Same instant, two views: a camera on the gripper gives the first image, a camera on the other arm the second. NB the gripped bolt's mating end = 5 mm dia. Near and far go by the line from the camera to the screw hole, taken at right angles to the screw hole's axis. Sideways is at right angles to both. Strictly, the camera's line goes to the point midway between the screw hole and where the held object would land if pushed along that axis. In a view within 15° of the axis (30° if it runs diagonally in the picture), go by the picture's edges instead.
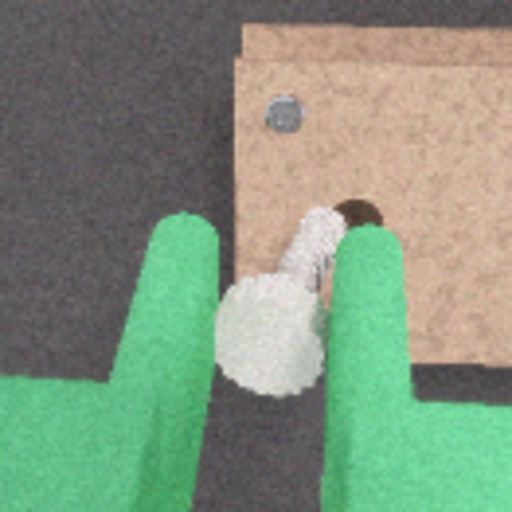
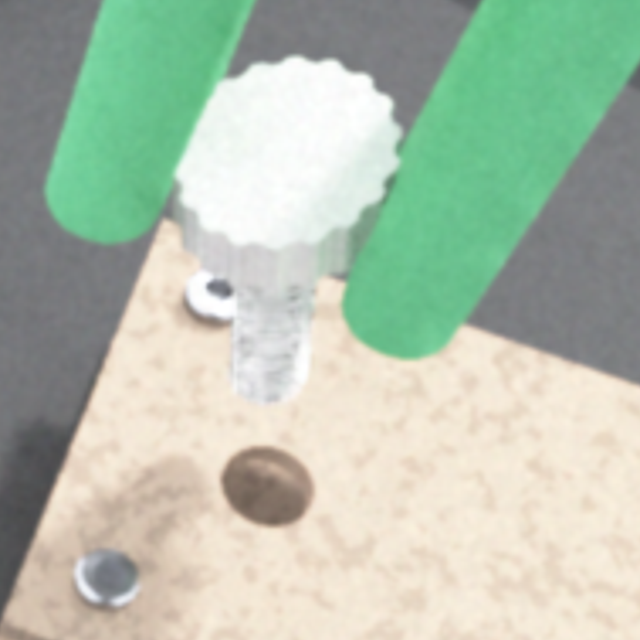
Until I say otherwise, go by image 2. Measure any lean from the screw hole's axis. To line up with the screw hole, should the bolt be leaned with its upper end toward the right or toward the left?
Its upper end should be leaned toward the right.

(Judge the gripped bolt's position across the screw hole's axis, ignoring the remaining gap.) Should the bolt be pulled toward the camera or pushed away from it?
pulled

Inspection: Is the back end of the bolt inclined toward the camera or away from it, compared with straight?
The back end is inclined 12° toward the camera.

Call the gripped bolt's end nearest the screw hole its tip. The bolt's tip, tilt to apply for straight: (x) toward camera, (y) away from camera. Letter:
x

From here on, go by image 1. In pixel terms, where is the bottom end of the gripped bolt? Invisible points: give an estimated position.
x=325, y=226

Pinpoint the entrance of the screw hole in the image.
x=355, y=225

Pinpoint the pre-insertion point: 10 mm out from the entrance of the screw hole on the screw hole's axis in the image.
x=355, y=262

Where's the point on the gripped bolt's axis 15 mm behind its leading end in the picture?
x=286, y=304

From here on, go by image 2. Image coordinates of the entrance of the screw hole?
x=267, y=486

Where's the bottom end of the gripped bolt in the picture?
x=267, y=374

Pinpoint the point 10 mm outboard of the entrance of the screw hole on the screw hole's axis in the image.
x=320, y=397

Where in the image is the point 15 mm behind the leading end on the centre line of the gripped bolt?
x=278, y=235

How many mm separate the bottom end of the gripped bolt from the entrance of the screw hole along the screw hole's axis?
7.0 mm

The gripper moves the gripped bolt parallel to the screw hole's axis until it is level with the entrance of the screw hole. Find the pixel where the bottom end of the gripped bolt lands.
x=233, y=436

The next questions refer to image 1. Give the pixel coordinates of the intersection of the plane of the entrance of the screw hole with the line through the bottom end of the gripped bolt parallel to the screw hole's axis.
x=326, y=201
